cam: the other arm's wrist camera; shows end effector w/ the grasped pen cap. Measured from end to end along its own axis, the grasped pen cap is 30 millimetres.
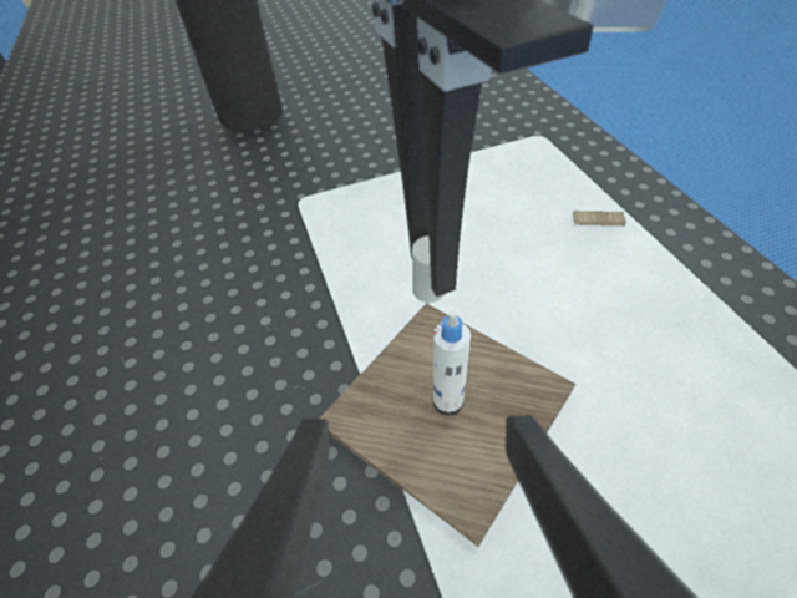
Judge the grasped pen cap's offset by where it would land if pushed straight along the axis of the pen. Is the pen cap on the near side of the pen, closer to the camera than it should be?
No
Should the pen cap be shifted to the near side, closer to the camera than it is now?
Yes
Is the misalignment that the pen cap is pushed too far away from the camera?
Yes
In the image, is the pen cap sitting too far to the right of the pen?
No
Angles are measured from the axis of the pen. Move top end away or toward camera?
away
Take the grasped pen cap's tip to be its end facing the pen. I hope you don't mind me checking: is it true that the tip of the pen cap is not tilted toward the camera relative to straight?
Yes
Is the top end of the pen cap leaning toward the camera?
Yes
